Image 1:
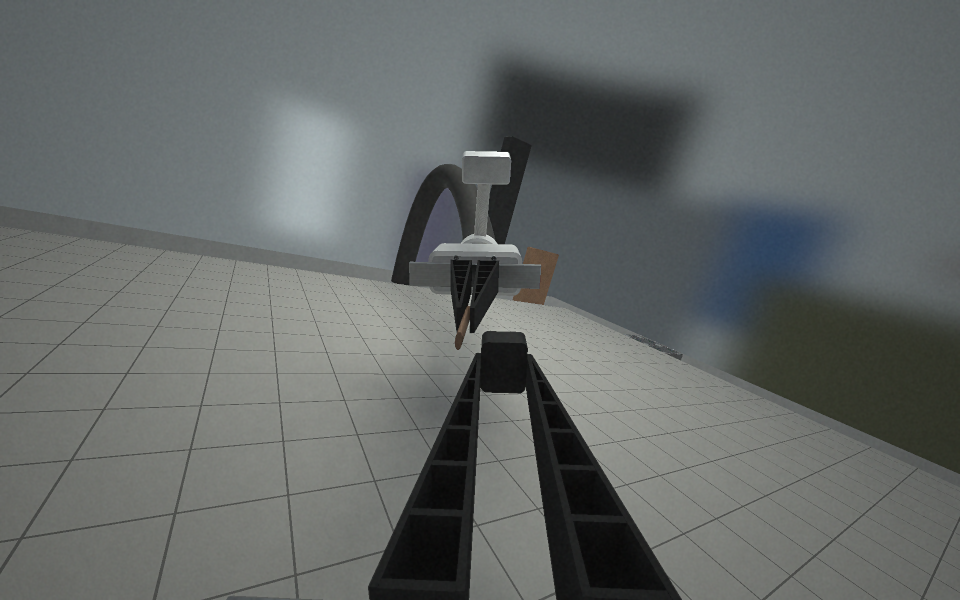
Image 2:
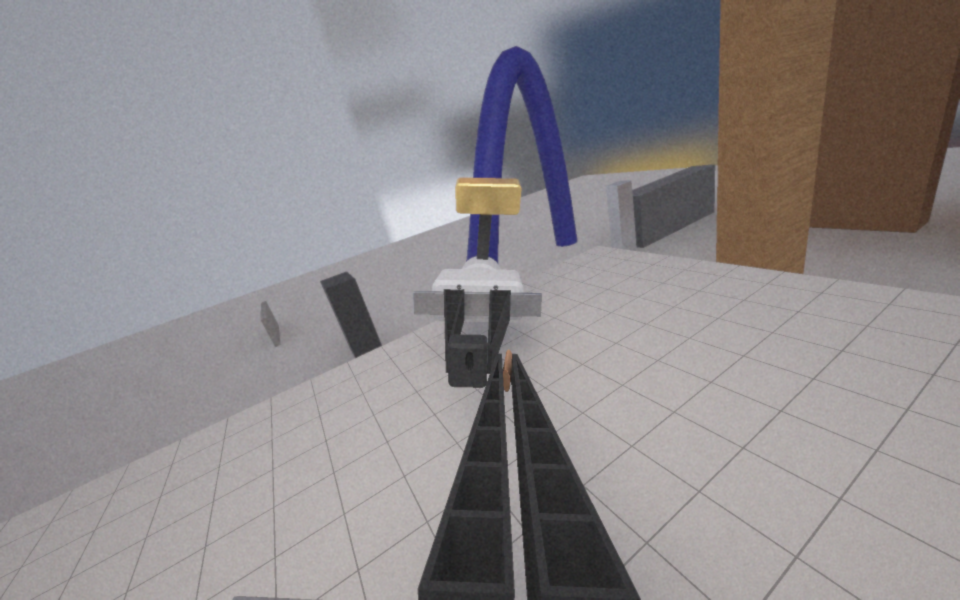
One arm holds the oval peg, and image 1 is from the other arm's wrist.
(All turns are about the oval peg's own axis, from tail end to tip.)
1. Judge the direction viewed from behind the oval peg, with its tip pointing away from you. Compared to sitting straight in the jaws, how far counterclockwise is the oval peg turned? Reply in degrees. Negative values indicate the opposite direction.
6
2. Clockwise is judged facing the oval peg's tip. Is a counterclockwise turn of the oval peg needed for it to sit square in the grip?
Yes
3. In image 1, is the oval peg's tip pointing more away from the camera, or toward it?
Toward
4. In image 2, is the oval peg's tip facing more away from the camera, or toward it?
Away
